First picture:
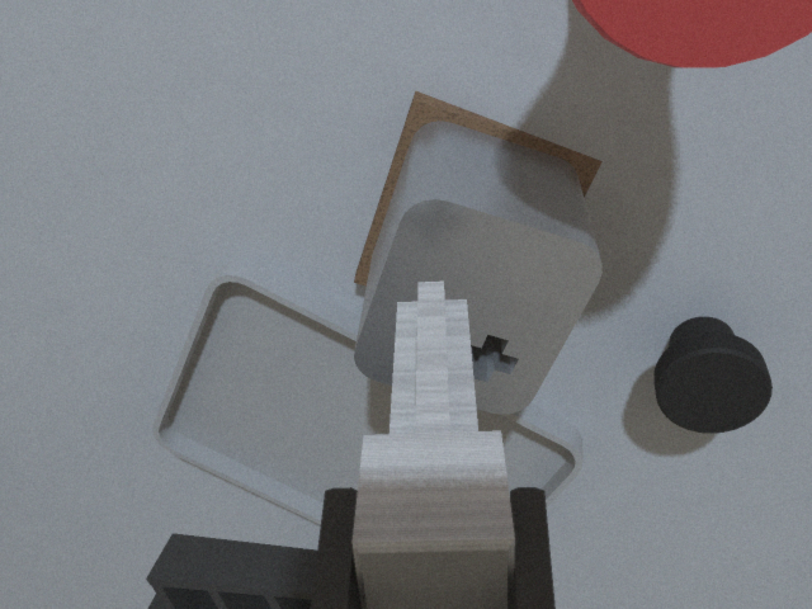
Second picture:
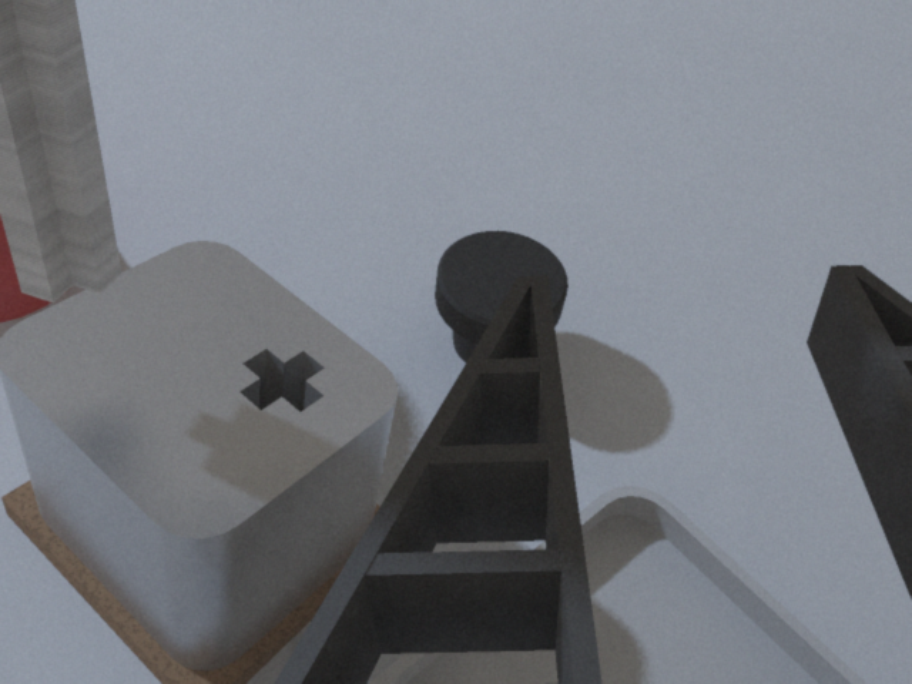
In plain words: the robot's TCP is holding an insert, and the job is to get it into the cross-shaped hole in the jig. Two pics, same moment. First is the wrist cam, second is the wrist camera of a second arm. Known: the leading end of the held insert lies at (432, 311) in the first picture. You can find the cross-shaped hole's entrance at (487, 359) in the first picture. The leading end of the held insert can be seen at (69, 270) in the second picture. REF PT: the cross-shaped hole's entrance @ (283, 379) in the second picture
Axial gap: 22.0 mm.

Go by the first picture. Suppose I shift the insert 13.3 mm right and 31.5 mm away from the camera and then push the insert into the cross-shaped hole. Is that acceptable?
Not yet. Tilt the insert's back end 2° left and 4° away from the camera, pivoting on its tip. Roll it 21° clockwise, as seen from its back end. Then make that move, and guide it straight in.
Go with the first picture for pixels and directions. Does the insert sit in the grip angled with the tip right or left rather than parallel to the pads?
left
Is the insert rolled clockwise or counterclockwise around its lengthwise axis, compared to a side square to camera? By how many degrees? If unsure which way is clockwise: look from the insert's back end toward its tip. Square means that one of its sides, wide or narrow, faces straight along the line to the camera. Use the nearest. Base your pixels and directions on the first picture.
counterclockwise, 2°
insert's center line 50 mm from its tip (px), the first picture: (434, 469)
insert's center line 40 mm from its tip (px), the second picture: (14, 22)
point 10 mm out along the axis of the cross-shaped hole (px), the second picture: (285, 341)
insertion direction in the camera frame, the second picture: [-0.17, 0.69, 0.70]
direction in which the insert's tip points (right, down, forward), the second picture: [-0.11, 0.74, 0.66]
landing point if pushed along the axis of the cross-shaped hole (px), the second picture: (86, 363)
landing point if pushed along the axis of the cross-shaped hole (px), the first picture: (435, 259)
